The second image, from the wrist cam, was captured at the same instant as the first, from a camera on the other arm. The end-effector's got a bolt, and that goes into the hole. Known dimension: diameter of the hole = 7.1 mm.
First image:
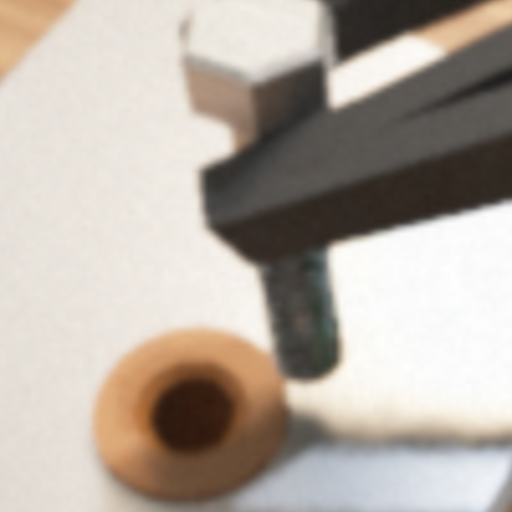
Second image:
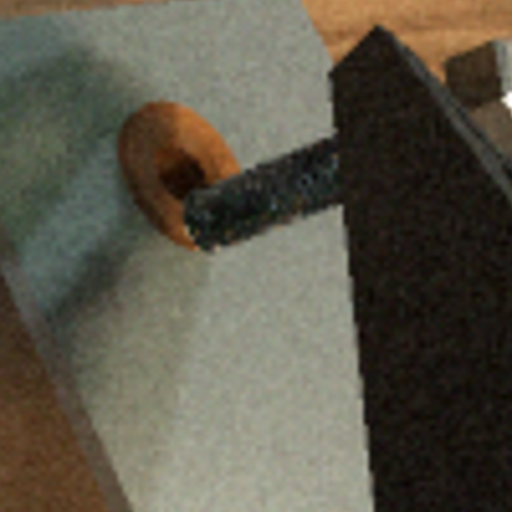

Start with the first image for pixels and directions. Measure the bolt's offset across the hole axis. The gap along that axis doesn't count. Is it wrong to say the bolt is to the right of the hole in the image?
No

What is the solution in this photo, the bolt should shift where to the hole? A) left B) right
A

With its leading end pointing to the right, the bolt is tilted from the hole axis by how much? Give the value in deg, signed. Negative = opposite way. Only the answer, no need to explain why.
+0.4

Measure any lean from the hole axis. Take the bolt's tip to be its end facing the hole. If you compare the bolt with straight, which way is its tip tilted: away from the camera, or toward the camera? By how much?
Toward the camera, 10.3 degrees

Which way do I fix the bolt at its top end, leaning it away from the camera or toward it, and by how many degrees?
Toward the camera, 10.3°
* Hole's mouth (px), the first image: [191, 408]
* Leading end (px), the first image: [310, 359]
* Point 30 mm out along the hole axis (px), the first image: [130, 181]
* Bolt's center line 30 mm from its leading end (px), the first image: [259, 61]
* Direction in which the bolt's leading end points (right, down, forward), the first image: [0.02, 0.73, 0.68]
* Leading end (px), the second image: [200, 223]
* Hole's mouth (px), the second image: [189, 171]
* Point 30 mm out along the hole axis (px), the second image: [425, 16]
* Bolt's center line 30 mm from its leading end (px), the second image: [500, 104]
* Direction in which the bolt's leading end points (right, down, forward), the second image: [-0.74, 0.36, 0.57]
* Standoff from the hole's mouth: 0.0045 m
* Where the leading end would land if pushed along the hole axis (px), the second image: [167, 244]
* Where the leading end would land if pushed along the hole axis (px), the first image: [314, 388]

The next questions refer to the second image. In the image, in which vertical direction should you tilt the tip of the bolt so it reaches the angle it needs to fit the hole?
Down

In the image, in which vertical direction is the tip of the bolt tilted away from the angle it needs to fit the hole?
Up
